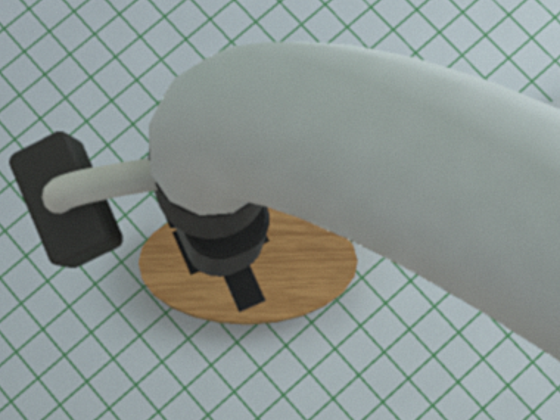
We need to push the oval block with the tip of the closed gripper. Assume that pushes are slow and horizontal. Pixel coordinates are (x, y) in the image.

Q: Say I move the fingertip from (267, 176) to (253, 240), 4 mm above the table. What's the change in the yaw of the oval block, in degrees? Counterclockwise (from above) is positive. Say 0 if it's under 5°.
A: 0
